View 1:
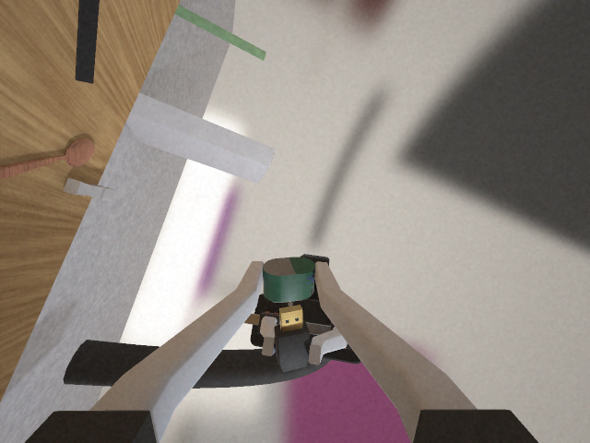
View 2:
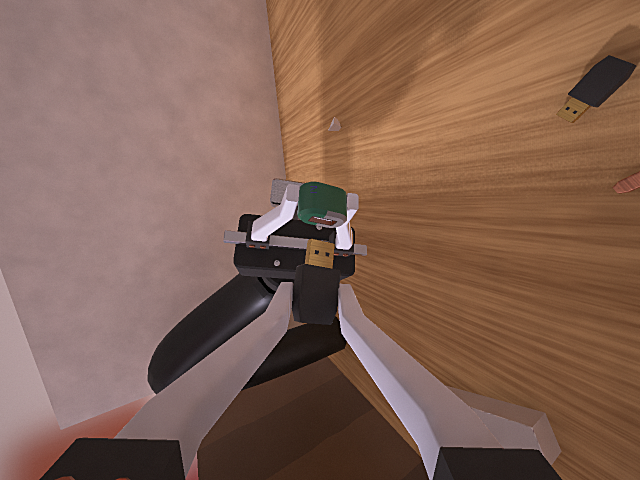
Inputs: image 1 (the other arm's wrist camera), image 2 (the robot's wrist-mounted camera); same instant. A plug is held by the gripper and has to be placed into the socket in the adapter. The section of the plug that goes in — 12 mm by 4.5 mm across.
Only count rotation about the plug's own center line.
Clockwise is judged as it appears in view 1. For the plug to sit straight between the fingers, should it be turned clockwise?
Yes
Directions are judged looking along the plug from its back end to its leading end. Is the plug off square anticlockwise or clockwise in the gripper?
Clockwise
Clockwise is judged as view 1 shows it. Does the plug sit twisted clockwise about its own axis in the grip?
No
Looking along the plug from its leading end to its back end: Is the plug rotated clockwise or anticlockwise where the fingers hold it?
Anticlockwise
